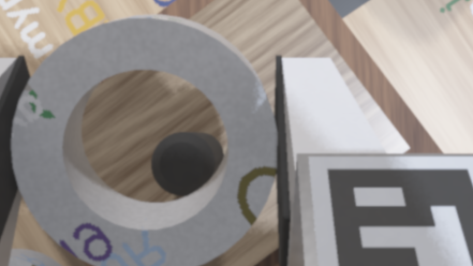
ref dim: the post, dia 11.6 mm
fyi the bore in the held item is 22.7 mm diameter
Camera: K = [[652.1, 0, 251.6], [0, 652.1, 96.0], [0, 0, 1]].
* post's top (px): (181, 164)
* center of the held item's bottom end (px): (155, 132)
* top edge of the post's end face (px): (182, 142)
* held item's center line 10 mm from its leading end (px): (147, 148)
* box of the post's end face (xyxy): [159, 142, 204, 186]
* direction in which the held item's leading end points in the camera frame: [-0.04, -0.17, 0.99]
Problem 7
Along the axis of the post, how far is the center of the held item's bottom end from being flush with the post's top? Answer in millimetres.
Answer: Hard to tell from nearly end-on: about 12 to 25 mm. A side view would help.
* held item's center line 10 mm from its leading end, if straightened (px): (144, 132)
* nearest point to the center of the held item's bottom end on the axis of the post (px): (170, 169)
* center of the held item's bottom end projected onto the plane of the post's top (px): (168, 132)
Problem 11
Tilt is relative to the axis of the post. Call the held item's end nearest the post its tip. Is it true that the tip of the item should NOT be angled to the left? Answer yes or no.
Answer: yes
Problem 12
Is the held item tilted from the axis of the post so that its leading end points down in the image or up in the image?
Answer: up
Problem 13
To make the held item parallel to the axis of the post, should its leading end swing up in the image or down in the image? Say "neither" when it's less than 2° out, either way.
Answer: down
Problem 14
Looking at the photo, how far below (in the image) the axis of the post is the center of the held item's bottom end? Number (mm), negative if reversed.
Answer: -5.6
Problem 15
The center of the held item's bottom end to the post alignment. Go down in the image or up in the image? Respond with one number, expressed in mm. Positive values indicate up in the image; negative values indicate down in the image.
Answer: -5.6
